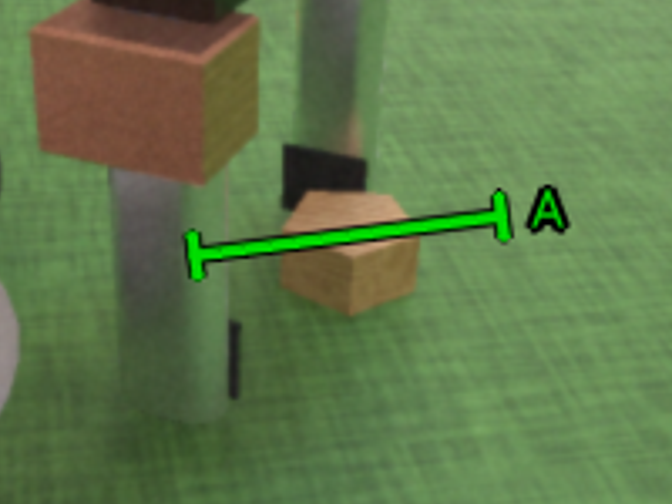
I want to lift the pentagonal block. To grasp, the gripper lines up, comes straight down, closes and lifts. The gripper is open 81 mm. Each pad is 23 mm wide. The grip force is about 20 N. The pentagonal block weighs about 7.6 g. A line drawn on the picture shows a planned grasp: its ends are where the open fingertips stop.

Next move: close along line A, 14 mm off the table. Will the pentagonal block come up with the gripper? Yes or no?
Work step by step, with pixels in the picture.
Open fingertips: [194, 255] and [501, 216]
Way in: clear.
The fingers overlap it by 3 mm from their tips.
Width at the pads: 31 mm
Once gripped, the pads press on it head-on.
Weight: about 7.6 g
Center of mass: [349, 249], 2 mm horizontally from the middle of where it's gripped
The pads can hold that.
Answer: Yes
